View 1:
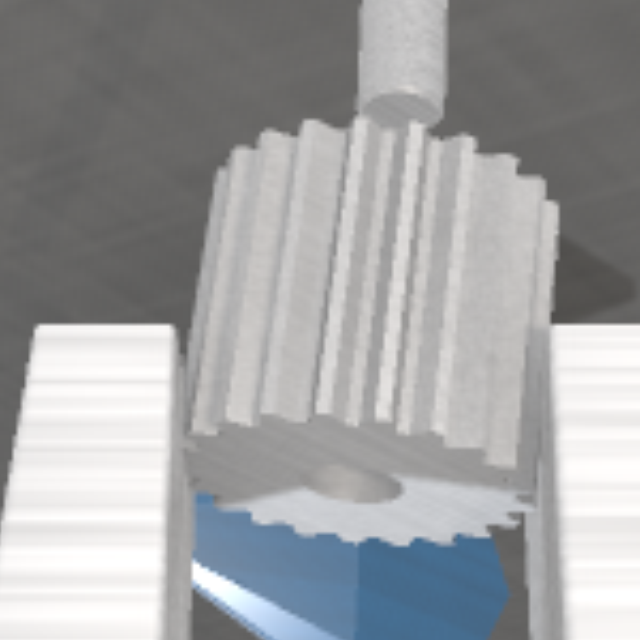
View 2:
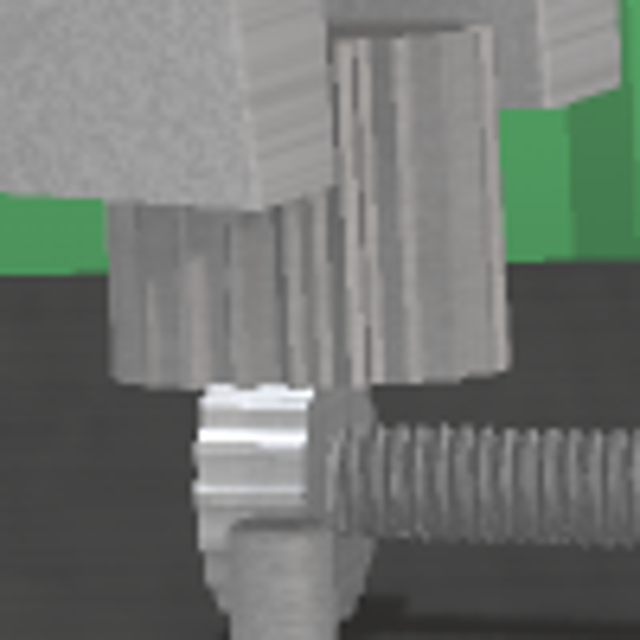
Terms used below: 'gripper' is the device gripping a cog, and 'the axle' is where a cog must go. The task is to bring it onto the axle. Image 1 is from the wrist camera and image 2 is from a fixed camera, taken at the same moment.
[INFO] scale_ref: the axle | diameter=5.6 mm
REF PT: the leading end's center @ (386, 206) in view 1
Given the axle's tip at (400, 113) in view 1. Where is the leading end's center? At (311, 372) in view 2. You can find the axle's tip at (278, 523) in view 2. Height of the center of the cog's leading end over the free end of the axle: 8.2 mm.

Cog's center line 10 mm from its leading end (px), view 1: (368, 355)
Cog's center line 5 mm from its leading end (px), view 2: (307, 278)
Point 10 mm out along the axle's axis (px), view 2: (270, 338)
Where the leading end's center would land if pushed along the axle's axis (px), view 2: (317, 524)
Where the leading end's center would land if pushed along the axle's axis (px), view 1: (390, 95)
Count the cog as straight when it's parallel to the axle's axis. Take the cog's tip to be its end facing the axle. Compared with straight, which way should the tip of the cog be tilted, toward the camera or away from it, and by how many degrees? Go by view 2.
Away from the camera, 5°
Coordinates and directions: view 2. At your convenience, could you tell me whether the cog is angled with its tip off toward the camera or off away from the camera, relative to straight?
Toward
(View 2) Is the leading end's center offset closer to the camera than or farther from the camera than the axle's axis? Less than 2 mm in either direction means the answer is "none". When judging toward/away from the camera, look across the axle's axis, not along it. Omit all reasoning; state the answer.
none
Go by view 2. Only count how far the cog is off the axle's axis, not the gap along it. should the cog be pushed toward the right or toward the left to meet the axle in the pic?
toward the left
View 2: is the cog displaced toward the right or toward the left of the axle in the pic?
toward the right
